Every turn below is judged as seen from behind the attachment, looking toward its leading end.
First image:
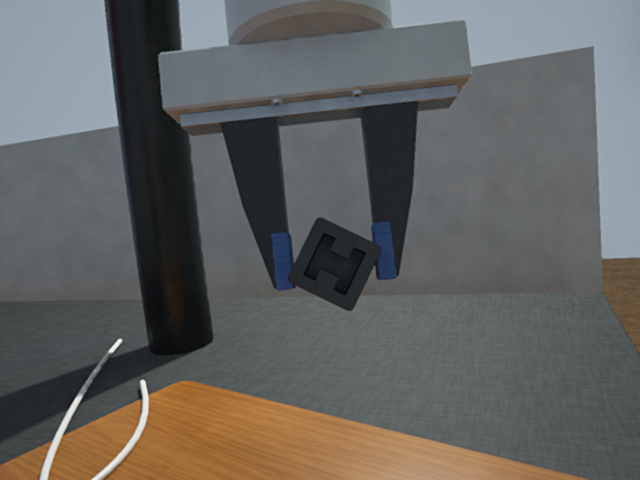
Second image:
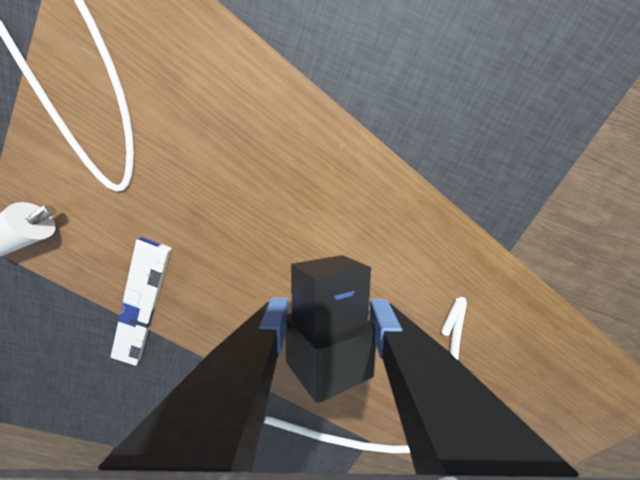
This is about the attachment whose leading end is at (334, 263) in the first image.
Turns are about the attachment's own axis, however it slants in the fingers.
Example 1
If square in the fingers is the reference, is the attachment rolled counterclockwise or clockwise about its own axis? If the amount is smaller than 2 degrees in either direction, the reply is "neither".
Counterclockwise
